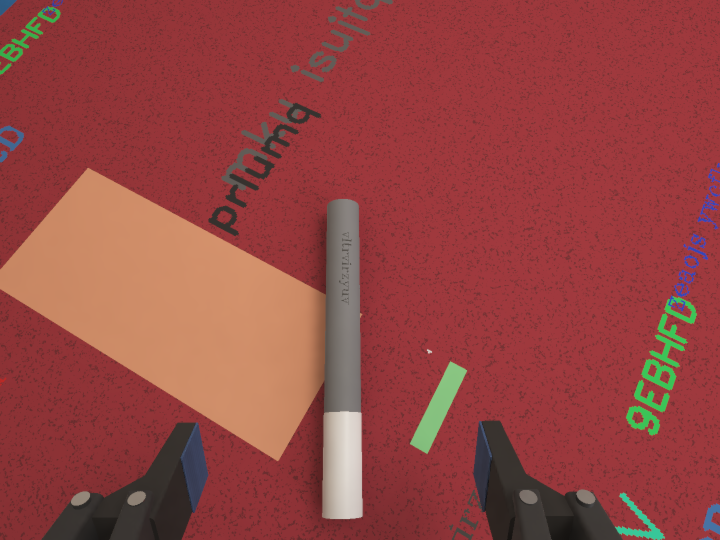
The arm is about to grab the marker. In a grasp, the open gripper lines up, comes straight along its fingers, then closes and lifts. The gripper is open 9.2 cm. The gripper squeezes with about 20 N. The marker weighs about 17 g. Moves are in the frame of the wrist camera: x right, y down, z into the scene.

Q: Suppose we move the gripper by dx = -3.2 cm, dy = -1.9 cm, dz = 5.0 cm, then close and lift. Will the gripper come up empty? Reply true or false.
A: false

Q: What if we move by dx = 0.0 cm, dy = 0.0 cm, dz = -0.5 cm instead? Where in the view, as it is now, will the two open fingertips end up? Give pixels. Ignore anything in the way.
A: (199, 454) and (479, 453)

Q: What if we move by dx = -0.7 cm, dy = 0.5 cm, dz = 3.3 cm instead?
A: (212, 432) and (439, 430)

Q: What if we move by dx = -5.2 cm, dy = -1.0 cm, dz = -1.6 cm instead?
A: (18, 436) and (318, 435)

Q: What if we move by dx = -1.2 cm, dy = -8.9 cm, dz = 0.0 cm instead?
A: (167, 187) and (439, 183)

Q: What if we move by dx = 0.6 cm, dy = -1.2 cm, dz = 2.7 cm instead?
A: (239, 393) and (473, 392)

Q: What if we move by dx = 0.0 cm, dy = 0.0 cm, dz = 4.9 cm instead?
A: (239, 408) and (449, 407)

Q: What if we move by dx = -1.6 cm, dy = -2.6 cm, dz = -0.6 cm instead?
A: (147, 375) and (429, 373)

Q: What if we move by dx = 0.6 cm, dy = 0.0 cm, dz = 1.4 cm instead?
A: (233, 435) and (484, 434)
